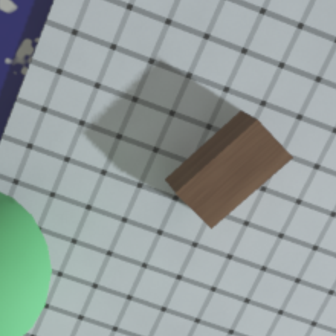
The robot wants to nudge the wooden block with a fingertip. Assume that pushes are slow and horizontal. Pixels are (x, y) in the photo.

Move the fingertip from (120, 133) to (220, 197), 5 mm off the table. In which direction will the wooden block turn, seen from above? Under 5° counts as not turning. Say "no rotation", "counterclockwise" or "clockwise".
counterclockwise
